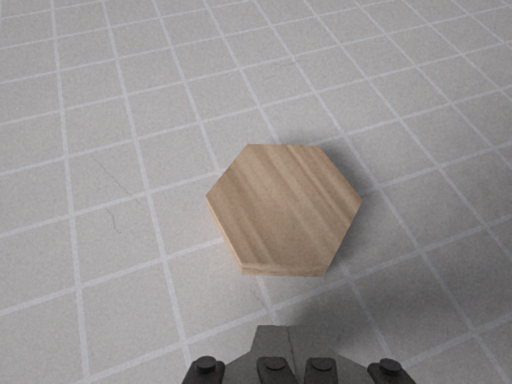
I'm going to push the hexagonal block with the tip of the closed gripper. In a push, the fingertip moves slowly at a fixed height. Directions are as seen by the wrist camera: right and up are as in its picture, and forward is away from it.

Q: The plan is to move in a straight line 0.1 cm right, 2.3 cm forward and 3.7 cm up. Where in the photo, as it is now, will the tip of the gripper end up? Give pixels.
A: (282, 219)

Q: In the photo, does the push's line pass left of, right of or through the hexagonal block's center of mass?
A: Through it

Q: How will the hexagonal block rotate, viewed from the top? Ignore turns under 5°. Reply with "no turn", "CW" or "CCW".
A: no turn
